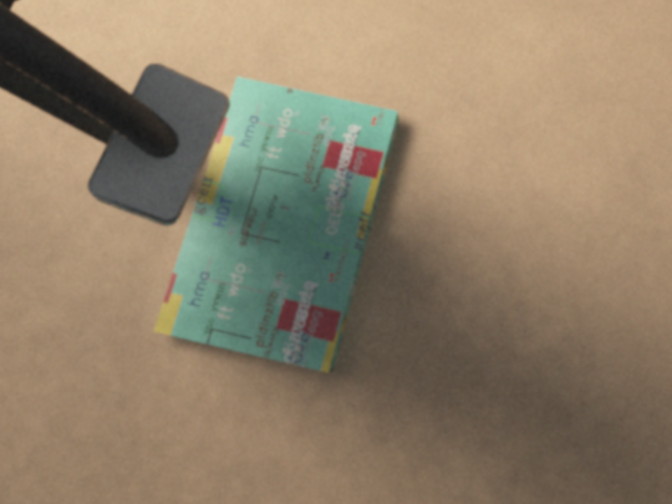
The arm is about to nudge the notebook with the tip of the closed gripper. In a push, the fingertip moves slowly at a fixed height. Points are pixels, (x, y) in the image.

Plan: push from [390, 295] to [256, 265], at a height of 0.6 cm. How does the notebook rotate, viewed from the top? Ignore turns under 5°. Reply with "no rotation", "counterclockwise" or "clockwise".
clockwise
